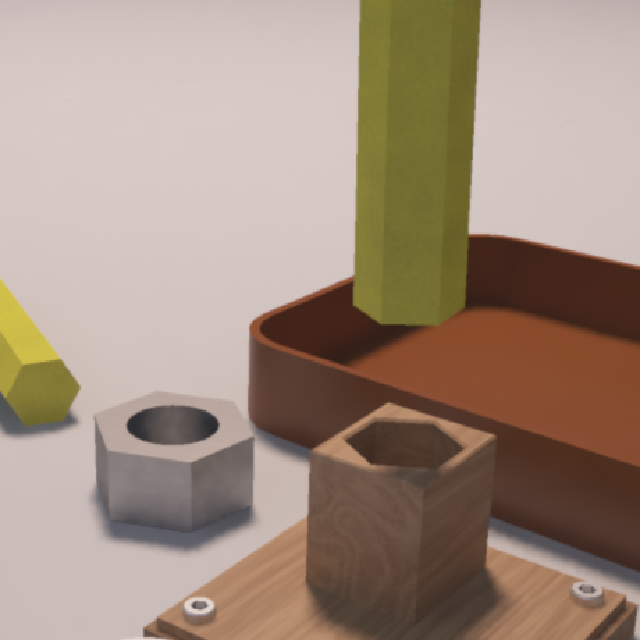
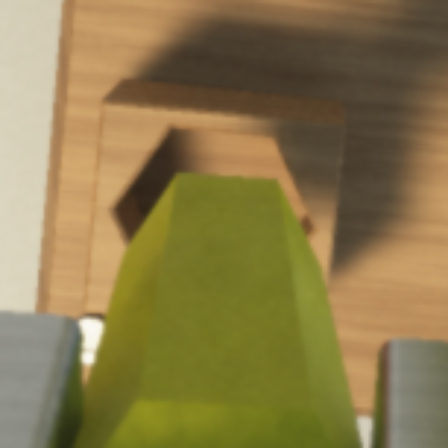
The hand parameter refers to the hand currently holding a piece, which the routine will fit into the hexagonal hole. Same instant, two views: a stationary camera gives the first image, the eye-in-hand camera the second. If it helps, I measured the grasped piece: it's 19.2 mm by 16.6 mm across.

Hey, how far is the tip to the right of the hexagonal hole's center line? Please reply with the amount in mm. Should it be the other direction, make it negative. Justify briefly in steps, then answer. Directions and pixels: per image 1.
Tip at (408, 306), hexagonal hole at (404, 442)
Gap along the axis ≈ 27.2 mm
Pushed straight in, it lands at (400, 446)
Its miss has a component of 4.1 px to the left
Scale that way ≈ 5.56 px/mm
Offset = 4.1 / 5.56 = 0.7 mm
Final answer: -0.7
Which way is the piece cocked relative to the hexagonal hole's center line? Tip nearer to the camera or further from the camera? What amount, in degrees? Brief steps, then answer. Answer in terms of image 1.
Tip at (408, 306)
30 mm back along its center line: (415, 138)
If it were straight, that would be at (418, 137)
The difference has a component of 1.3 px nearer to the camera
At about 1.44 px/mm, that's 1.3 / 1.44 = 0.9 mm
Its rear end leans asin(0.9 / 30) = 2° that way, so its tip points further from the camera
Final answer: 2° further
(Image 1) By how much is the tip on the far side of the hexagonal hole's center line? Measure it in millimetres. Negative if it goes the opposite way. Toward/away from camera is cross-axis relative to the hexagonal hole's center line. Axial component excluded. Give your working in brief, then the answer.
Tip at (408, 306), hexagonal hole at (404, 442)
Gap along the axis ≈ 27.2 mm
Pushed straight in, it lands at (400, 446)
Its miss has a component of 4.6 px nearer to the camera
Scale that way ≈ 2.41 px/mm
Offset = 4.6 / 2.41 = 1.9 mm
Final answer: -1.9
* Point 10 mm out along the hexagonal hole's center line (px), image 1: (407, 392)
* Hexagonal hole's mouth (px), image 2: (213, 219)
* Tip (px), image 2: (222, 260)
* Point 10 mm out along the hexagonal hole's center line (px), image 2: (209, 233)
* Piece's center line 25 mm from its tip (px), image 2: (221, 311)
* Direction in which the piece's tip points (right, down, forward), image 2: [-0.08, -0.13, 0.99]
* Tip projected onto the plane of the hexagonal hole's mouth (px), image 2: (232, 218)
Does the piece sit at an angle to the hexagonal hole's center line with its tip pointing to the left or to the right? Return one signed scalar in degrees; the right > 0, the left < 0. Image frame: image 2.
-2
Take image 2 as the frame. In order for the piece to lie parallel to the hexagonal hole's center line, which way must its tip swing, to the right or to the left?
Right
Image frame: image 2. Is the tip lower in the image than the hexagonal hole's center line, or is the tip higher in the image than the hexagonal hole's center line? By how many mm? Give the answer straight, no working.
0.1 mm higher
